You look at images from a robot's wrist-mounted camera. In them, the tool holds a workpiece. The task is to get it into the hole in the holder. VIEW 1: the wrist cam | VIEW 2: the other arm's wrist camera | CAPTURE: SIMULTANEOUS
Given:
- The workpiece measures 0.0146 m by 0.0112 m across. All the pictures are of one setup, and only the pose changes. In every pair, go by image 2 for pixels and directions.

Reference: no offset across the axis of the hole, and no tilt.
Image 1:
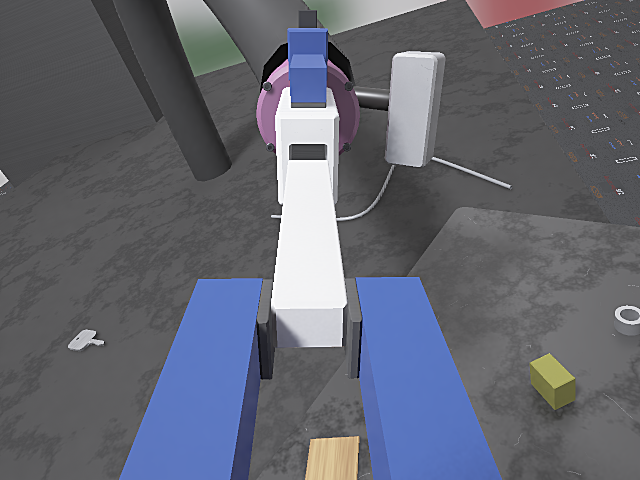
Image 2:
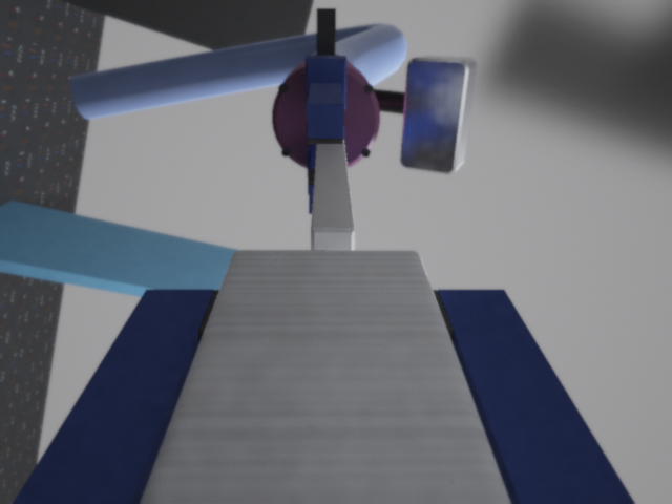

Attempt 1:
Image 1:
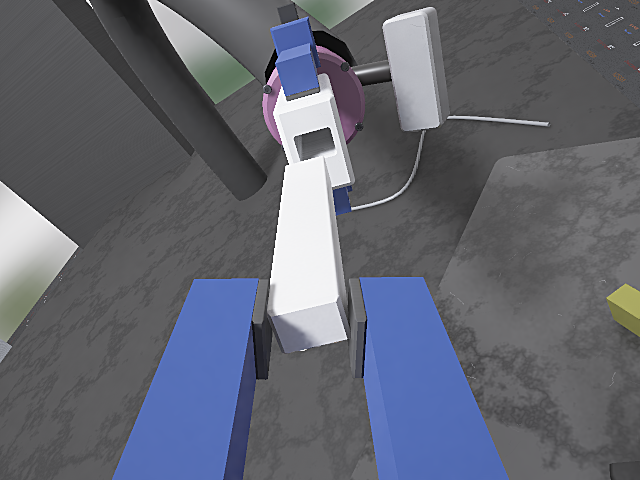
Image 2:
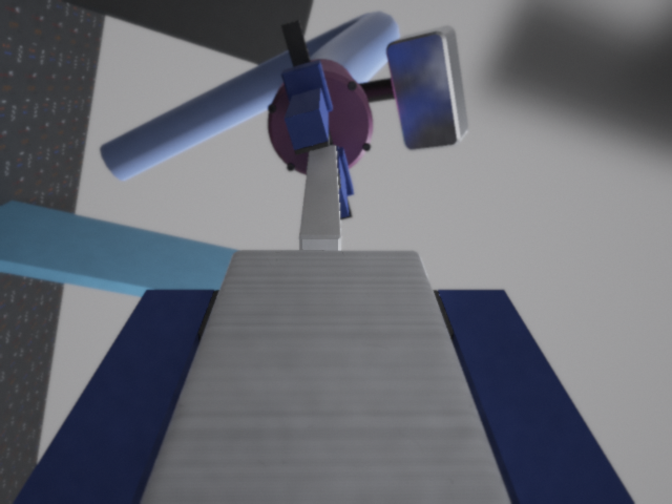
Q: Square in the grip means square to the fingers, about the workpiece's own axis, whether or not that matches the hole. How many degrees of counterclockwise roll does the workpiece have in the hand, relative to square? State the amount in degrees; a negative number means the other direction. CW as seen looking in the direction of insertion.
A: +15.4
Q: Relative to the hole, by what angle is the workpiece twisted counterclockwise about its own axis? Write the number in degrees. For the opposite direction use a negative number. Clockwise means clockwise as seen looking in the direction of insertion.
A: -0.1
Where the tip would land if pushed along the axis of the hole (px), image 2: (319, 309)
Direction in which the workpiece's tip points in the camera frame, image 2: [0.02, 0.46, -0.89]
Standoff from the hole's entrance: 22.7 mm
